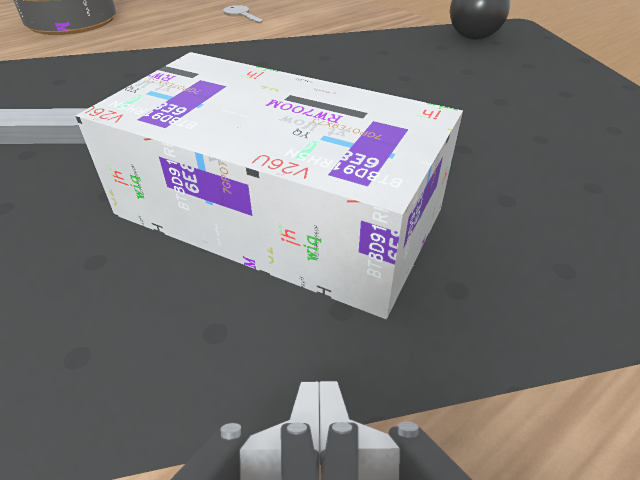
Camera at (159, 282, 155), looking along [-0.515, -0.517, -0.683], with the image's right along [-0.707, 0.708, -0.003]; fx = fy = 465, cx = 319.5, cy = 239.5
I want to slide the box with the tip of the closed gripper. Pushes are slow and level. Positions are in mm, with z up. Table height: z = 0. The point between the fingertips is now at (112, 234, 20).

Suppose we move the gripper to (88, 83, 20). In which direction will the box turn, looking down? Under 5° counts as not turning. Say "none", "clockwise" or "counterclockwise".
clockwise

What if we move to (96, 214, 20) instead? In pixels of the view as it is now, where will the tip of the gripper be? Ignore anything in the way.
(310, 340)

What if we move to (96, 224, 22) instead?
(332, 355)
